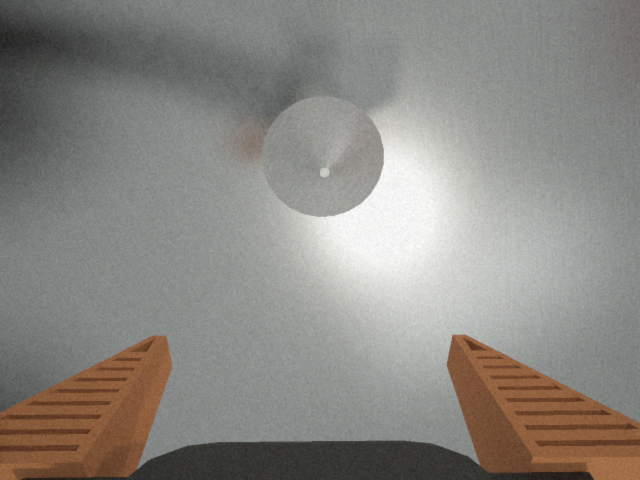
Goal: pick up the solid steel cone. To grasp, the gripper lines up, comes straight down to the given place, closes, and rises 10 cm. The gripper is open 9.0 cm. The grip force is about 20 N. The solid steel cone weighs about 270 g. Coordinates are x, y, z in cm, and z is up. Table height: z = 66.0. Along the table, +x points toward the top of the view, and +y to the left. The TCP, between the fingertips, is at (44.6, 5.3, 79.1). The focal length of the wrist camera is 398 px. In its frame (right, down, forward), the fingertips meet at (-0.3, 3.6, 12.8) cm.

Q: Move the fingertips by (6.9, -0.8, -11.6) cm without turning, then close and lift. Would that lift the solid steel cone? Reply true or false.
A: false
